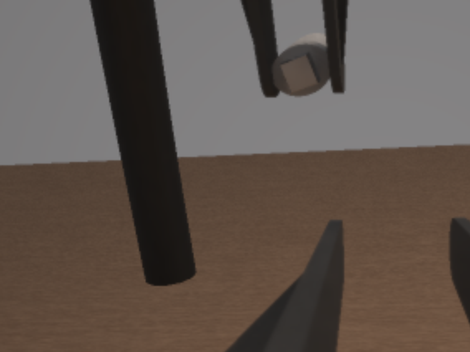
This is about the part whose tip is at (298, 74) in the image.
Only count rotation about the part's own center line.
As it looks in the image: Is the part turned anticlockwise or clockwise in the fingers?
Anticlockwise
